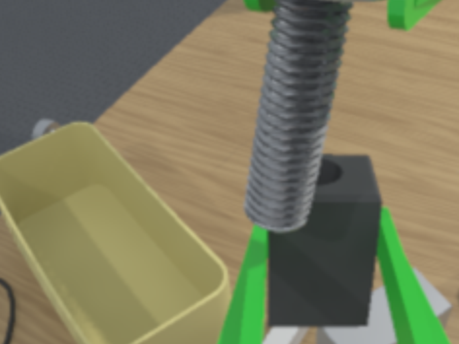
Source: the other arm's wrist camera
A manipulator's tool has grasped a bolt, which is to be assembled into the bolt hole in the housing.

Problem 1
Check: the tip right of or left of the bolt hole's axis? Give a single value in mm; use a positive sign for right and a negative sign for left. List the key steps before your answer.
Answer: Tip at [275, 212], bolt hole at [313, 171]
Gap along the axis ≈ 2.6 mm
Pushed straight in, it lands at [275, 221]
Its miss has a component of 36.3 px left
Scale that way ≈ 3.85 px/mm
Offset = 36.3 / 3.85 = 9.4 mm
Answer: -9.4
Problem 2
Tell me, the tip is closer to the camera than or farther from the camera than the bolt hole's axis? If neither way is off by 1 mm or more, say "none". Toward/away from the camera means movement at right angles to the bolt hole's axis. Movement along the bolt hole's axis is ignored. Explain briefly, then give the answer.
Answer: Tip at [275, 212], bolt hole at [313, 171]
Gap along the axis ≈ 2.6 mm
Pushed straight in, it lands at [275, 221]
Its miss has a component of 51.2 px closer to the camera
Scale that way ≈ 1.96 px/mm
Offset = 51.2 / 1.96 = 26.1 mm
Answer: closer
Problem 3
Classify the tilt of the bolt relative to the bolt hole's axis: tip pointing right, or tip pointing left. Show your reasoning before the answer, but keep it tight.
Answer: Tip at [275, 212]
50 mm back along its center line: [311, 15]
If it were straight, that would be at [277, 6]
The difference has a component of 34.3 px right
At about 4.91 px/mm, that's 34.3 / 4.91 = 7.0 mm
Its back end leans asin(7.0 / 50) = 8° that way, so its tip points left
Answer: left
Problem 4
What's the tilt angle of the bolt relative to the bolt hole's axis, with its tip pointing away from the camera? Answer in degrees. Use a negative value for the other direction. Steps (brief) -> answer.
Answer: If it were straight, the bolt would be seen about 57° from end-on
It's seen about 52° from end-on
Its back end leans 57 - 52 = 5° closer to the camera, so its tip points farther from the camera
Answer: 5
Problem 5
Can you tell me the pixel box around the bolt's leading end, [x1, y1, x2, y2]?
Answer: [245, 194, 305, 232]
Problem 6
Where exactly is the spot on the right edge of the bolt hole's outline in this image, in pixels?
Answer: [342, 171]
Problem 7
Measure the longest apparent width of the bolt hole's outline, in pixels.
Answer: 59 px
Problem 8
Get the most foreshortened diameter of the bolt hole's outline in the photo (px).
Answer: 28 px
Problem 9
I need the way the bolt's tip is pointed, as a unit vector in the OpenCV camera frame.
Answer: [-0.15, 0.88, 0.44]
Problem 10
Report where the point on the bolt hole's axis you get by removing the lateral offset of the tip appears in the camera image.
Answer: [313, 162]
